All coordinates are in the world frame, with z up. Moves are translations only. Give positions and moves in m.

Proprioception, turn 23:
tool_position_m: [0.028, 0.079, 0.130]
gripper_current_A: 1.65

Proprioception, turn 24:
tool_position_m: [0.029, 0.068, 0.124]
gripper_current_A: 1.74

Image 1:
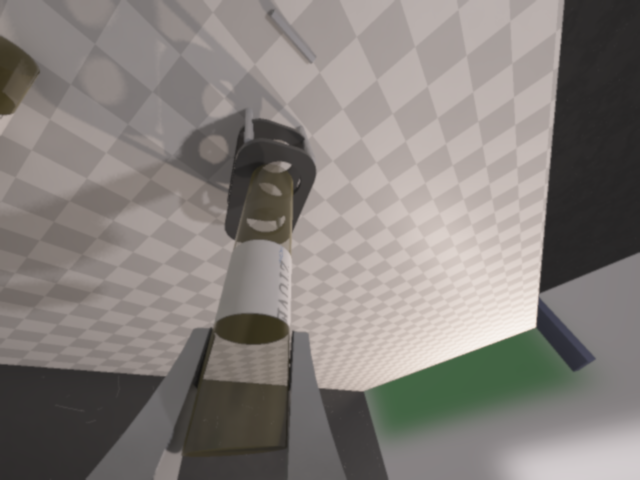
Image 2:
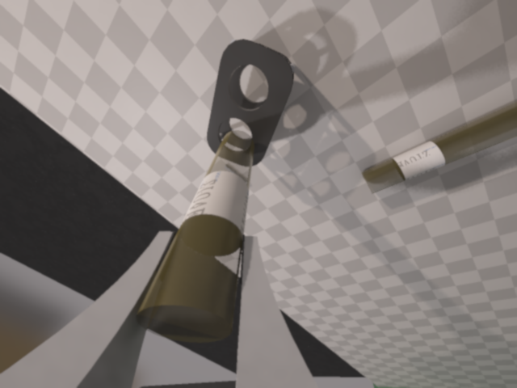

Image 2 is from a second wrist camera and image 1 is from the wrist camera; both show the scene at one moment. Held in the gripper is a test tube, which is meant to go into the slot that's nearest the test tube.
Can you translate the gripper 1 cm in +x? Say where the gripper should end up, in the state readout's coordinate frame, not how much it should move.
[0.039, 0.068, 0.124]

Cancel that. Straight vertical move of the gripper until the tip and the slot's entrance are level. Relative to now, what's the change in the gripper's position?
[0.000, 0.000, -0.007]

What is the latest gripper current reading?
1.74 A
